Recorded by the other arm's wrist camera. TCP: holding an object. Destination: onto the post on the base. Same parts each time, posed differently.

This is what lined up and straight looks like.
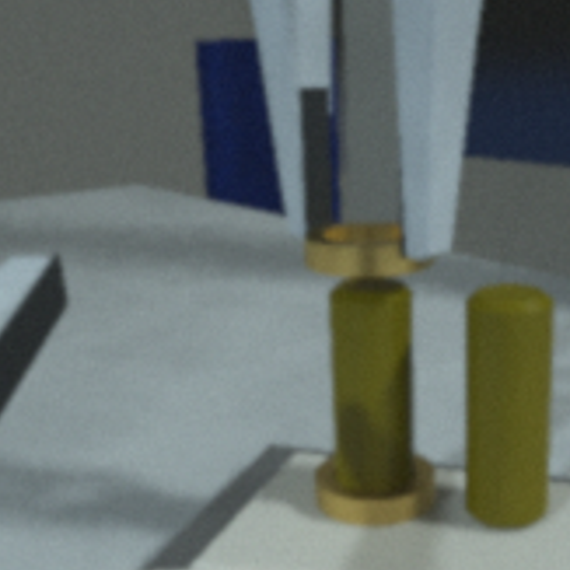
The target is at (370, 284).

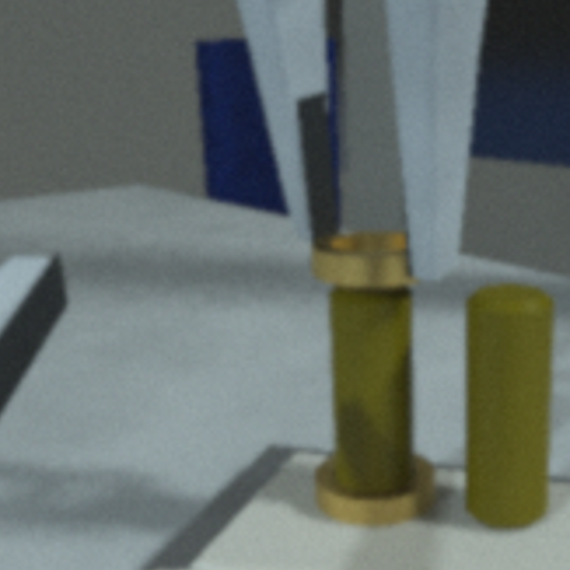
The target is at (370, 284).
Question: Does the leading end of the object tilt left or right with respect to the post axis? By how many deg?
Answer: 0 deg

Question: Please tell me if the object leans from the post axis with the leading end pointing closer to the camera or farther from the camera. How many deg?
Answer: 0 deg

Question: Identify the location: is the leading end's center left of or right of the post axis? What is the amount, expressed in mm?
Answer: right, 1.3 mm

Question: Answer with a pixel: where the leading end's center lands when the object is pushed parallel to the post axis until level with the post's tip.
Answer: (376, 282)

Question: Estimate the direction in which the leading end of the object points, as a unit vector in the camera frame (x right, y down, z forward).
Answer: [0.02, 0.96, 0.27]

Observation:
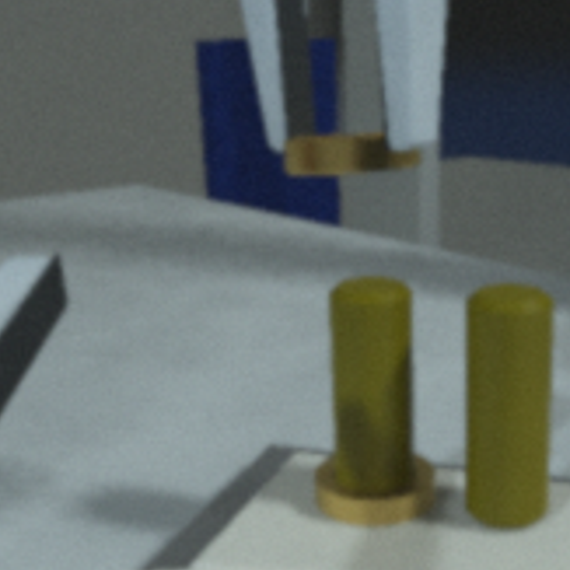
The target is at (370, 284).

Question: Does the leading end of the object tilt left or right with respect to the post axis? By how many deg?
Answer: right, 2 deg

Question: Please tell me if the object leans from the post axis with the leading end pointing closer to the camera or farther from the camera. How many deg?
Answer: closer, 3 deg

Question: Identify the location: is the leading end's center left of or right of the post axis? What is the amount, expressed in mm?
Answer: left, 2.8 mm

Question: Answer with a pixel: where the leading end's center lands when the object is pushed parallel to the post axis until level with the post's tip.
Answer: (357, 289)

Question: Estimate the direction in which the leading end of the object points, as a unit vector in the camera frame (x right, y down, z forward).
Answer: [0.06, 0.97, 0.22]

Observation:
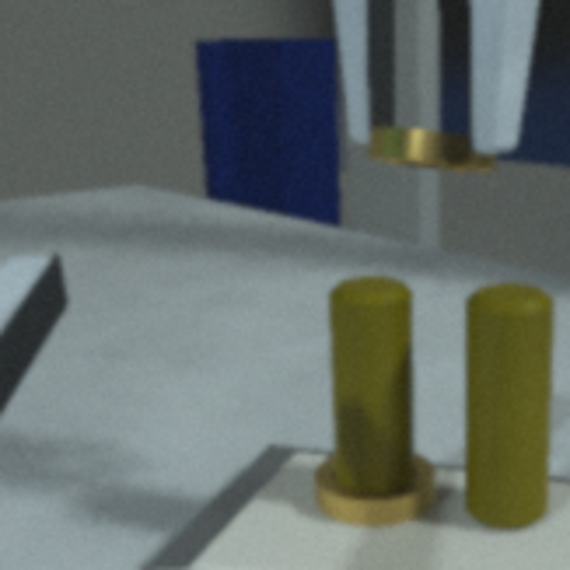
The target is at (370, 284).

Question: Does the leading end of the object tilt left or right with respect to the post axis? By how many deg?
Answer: left, 7 deg

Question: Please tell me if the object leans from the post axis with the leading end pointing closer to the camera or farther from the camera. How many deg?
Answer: closer, 9 deg

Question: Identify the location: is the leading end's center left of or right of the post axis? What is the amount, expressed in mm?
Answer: right, 13.7 mm

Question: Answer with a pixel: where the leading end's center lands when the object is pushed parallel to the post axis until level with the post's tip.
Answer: (431, 273)

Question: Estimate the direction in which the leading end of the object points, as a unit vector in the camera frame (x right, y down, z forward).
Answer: [-0.11, 0.99, 0.12]

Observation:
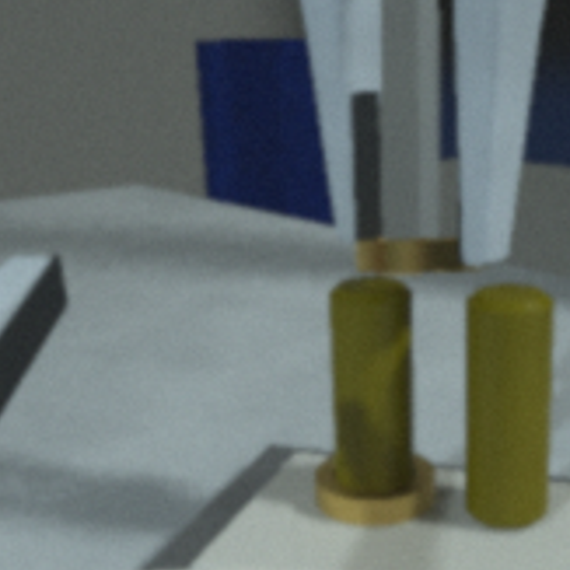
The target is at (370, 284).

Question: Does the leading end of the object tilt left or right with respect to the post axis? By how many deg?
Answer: 0 deg

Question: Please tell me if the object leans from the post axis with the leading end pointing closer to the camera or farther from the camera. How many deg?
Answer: closer, 10 deg

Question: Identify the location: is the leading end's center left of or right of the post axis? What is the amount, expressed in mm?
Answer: right, 11.3 mm

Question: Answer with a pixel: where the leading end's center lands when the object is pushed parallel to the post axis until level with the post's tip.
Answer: (422, 287)

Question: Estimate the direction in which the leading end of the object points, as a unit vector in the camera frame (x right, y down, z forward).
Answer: [0.03, 0.99, 0.10]

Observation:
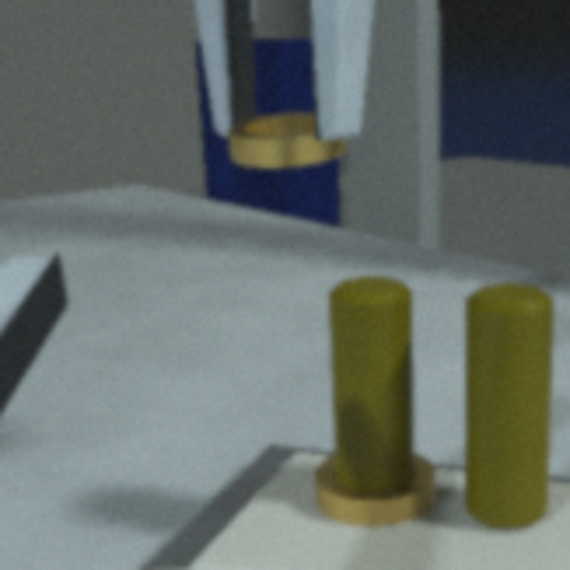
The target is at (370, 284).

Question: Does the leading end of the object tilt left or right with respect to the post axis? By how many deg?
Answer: right, 3 deg

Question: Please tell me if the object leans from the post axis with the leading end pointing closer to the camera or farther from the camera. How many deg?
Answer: farther, 7 deg

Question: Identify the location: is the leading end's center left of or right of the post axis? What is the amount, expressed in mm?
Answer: left, 17.3 mm

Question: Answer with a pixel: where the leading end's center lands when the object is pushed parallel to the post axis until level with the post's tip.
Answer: (295, 259)

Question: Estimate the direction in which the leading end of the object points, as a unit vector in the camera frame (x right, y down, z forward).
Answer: [0.06, 0.92, 0.39]

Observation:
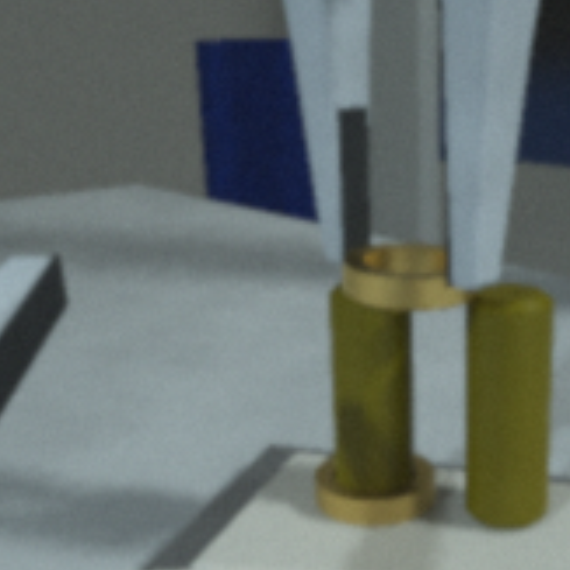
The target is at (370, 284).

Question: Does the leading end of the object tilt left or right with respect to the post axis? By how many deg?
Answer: left, 2 deg

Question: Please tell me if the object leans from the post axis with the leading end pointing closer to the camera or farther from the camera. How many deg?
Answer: farther, 3 deg

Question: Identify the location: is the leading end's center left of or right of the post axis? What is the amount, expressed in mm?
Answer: right, 8.5 mm

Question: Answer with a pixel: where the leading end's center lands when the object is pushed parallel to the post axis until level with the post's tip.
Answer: (410, 294)

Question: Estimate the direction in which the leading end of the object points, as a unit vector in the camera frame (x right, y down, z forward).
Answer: [-0.02, 0.95, 0.32]

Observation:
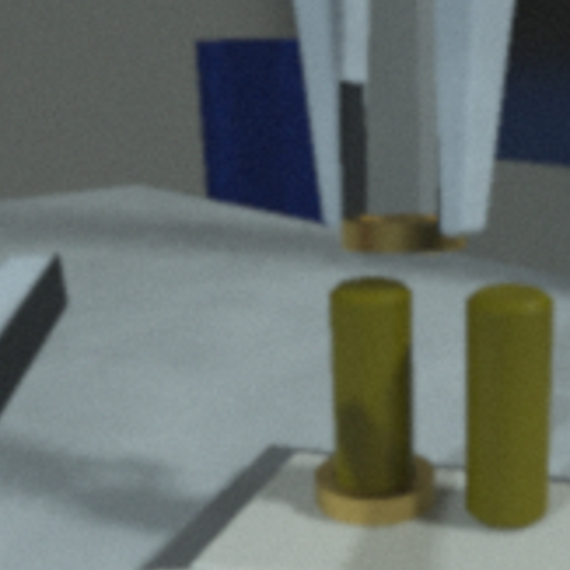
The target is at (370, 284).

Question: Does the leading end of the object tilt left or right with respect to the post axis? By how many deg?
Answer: left, 1 deg

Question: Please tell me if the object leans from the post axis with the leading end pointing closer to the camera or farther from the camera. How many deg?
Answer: closer, 6 deg

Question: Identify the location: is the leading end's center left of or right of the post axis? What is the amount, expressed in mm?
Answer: right, 7.6 mm

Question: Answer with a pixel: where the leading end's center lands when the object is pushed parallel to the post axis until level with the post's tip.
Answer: (404, 276)

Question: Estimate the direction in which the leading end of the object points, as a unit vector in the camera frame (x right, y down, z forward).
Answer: [0.01, 0.99, 0.17]
